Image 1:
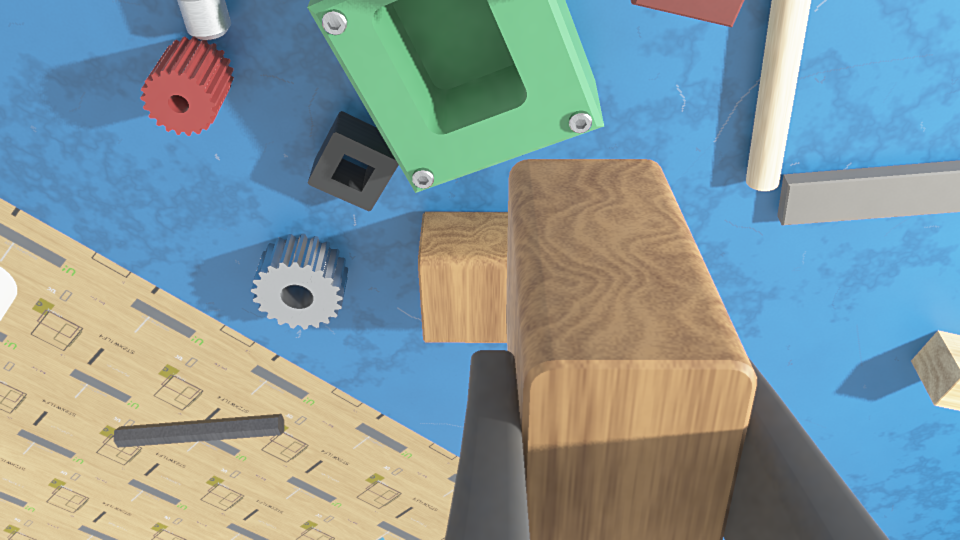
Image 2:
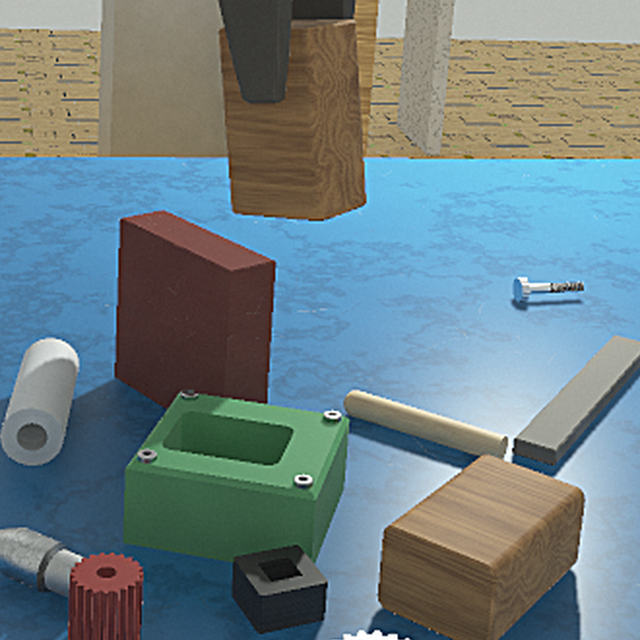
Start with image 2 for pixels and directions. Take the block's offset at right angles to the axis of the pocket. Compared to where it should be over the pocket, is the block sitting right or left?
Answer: right
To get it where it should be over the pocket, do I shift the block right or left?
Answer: left
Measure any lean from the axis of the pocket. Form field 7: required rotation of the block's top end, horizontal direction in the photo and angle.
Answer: Right, 7°
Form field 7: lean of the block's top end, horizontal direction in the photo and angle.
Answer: Left, 7°
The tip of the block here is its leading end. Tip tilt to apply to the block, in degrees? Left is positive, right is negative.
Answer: +7°
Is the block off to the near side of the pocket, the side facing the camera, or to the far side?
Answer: far
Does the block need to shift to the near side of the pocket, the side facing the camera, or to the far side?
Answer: near
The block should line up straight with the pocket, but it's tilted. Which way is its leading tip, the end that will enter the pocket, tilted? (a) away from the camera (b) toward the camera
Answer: b
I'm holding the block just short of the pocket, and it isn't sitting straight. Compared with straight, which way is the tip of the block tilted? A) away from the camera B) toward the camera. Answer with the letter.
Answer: B
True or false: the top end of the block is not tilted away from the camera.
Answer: False
